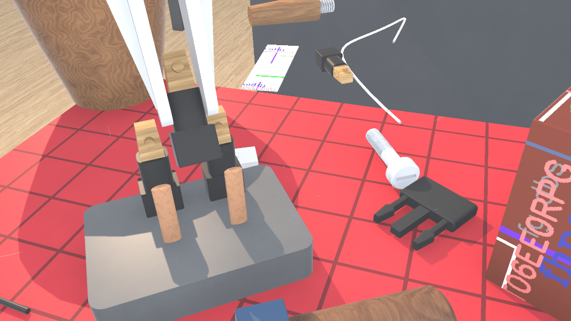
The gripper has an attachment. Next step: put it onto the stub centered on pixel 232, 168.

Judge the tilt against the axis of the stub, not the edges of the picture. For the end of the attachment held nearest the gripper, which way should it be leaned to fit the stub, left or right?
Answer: right
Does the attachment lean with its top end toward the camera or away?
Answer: away
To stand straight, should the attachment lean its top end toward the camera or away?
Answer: toward
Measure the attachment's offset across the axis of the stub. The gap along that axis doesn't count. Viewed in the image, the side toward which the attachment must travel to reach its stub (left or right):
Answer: Right
